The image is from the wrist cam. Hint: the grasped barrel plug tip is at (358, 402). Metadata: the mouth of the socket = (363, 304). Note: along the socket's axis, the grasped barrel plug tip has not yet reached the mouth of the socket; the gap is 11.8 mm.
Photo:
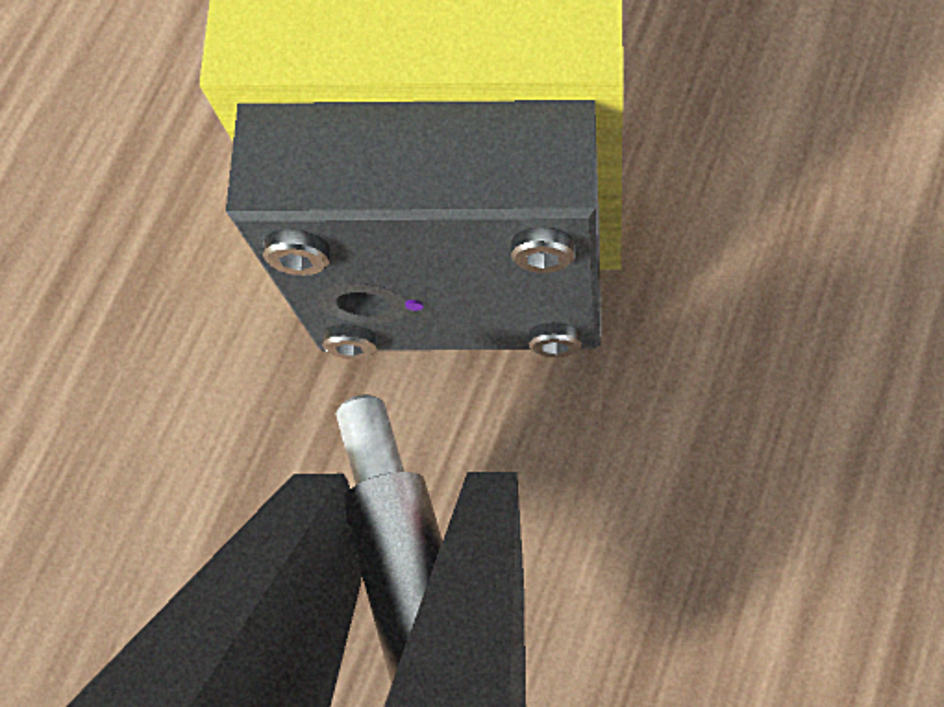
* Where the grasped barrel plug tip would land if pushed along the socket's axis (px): (365, 307)
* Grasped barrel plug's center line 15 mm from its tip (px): (393, 523)
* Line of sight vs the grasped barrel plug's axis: 65°
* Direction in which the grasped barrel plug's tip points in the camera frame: [-0.32, -0.90, 0.30]
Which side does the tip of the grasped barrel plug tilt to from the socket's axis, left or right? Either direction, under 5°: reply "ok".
Left
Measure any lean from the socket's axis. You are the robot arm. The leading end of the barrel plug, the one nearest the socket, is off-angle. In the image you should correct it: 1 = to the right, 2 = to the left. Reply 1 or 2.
1
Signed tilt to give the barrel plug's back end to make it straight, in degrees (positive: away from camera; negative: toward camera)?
+7°
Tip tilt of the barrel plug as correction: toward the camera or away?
As correction, the tip should be tilted 7° toward the camera.
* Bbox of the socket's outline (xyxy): [335, 291, 390, 315]
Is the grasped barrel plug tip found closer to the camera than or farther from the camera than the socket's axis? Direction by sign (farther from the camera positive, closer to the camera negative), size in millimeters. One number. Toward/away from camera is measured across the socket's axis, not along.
0.8
